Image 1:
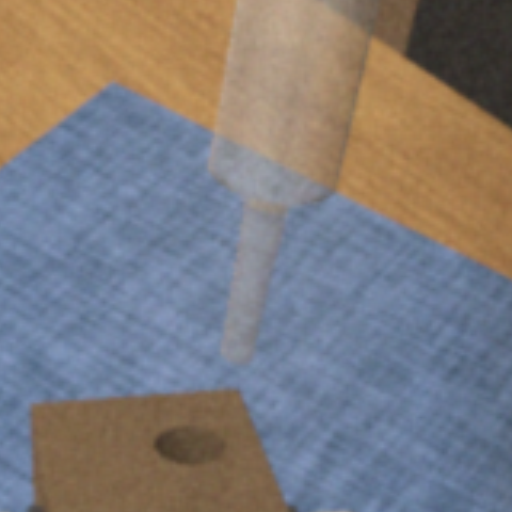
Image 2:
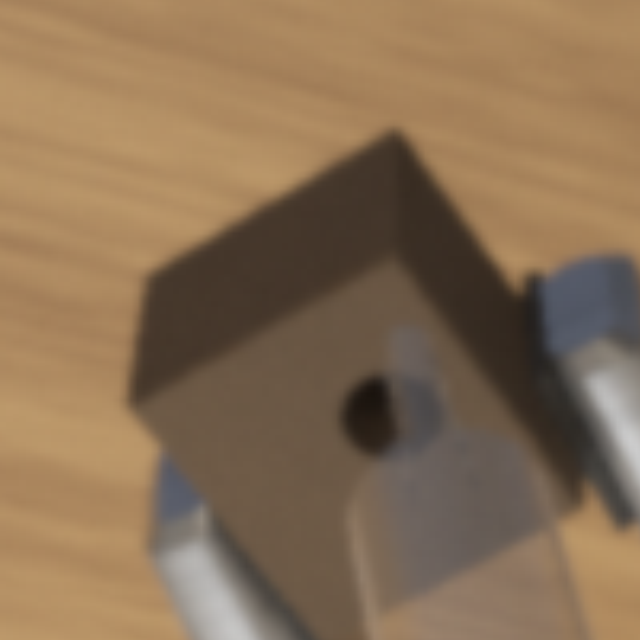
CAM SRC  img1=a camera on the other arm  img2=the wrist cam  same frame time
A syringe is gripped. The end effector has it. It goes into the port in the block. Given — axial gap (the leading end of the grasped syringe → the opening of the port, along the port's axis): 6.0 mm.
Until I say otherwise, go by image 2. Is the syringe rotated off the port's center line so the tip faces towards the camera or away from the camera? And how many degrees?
0.7 degrees away
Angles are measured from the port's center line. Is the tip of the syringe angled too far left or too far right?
Too far left
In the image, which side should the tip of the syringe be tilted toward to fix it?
Right
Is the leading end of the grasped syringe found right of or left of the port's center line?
Right
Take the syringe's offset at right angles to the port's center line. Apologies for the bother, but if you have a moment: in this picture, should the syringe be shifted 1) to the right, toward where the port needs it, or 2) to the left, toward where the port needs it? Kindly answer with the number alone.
2
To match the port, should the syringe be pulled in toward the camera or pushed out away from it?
Pushed out
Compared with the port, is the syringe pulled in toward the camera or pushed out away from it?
Pulled in
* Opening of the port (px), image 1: (190, 445)
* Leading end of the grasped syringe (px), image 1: (236, 355)
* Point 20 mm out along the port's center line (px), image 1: (195, 265)
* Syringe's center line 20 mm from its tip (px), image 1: (272, 179)
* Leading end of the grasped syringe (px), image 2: (407, 347)
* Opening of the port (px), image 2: (391, 417)
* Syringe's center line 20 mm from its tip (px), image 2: (448, 510)
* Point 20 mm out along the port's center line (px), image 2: (388, 581)
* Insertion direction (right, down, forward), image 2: [0.02, -0.58, 0.81]
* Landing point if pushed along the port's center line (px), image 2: (408, 302)
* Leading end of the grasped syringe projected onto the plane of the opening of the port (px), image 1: (234, 404)
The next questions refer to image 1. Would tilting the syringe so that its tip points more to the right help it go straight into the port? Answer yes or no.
yes
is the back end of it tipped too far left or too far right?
right
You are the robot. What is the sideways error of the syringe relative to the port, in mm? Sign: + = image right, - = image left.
+4.3 mm
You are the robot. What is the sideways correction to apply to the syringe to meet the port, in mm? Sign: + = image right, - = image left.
-4.3 mm
